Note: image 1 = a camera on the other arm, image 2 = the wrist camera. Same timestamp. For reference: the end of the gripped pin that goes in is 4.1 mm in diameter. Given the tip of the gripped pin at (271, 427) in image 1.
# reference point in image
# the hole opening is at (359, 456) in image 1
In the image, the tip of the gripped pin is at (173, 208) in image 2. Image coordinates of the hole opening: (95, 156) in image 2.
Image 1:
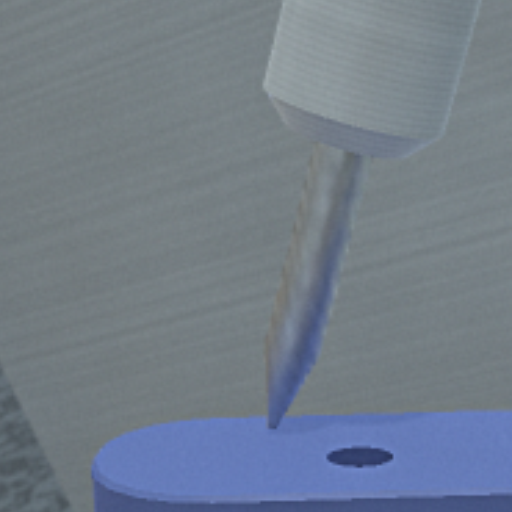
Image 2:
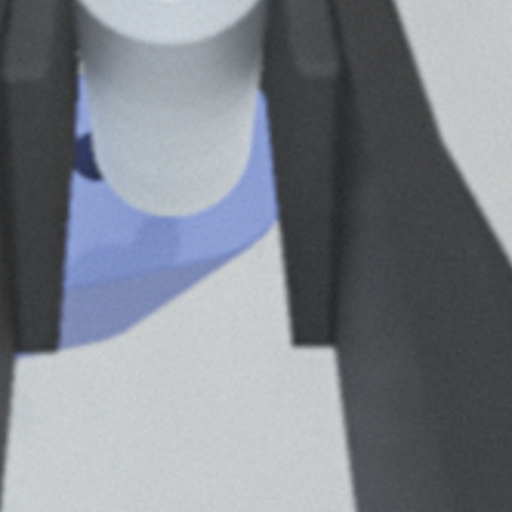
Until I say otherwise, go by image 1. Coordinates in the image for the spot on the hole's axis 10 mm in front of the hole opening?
(358, 313)
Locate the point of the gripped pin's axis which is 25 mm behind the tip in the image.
(361, 81)
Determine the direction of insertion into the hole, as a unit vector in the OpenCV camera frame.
[0.01, 0.94, 0.34]
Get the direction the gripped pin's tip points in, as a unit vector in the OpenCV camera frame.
[-0.26, 0.89, 0.38]
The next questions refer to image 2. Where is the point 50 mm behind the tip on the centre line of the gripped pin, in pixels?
(170, 27)
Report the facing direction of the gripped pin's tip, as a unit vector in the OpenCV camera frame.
[-0.01, 0.43, 0.90]
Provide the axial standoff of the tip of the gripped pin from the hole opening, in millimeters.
1 mm
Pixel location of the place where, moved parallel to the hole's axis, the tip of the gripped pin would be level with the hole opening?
(171, 209)
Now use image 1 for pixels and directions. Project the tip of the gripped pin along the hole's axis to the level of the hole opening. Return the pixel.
(271, 434)
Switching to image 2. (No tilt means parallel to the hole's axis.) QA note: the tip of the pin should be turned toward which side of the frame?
Left
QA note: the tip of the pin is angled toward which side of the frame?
Right
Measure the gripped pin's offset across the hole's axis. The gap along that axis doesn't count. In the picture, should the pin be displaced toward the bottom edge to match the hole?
No
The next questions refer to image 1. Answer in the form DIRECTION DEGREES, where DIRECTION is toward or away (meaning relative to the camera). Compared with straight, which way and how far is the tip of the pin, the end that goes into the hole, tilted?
away 4
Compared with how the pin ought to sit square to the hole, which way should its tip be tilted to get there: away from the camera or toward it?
Toward it
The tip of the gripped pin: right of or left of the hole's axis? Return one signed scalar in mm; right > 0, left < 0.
-6
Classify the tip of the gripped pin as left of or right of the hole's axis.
left
